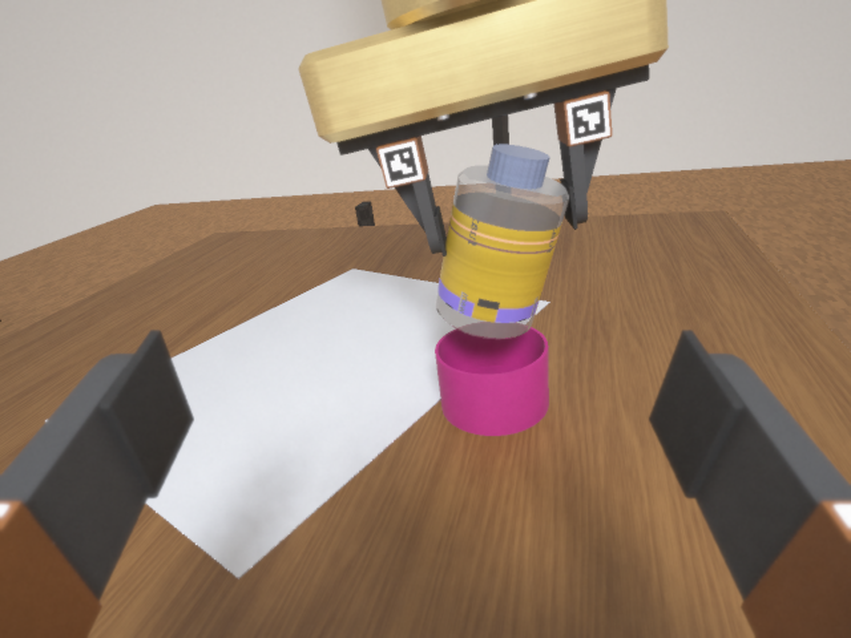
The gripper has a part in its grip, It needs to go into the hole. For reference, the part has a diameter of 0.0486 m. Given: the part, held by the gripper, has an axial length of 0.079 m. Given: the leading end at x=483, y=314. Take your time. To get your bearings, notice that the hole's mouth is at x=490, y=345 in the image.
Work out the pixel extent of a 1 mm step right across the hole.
2.0
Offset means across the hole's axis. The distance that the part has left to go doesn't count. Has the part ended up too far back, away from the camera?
Yes
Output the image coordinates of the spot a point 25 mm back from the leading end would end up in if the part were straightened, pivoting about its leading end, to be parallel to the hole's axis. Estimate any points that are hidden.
x=479, y=267
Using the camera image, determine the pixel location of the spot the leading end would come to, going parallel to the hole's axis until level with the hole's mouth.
x=485, y=343
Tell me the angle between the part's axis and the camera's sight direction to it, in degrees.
62
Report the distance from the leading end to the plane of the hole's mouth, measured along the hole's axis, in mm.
16.6
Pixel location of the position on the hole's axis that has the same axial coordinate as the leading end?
x=488, y=316
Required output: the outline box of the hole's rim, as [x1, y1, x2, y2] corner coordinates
[438, 322, 544, 374]
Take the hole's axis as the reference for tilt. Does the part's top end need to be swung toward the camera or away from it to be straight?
The top end needs to be swung away from the camera.
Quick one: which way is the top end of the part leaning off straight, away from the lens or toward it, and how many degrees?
Toward the lens, 4°
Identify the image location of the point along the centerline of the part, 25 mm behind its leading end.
x=493, y=269
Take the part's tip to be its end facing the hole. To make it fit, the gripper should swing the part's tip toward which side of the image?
Right
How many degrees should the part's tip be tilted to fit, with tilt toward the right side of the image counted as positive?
15°
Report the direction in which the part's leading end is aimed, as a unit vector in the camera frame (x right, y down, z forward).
[-0.14, 0.85, 0.51]
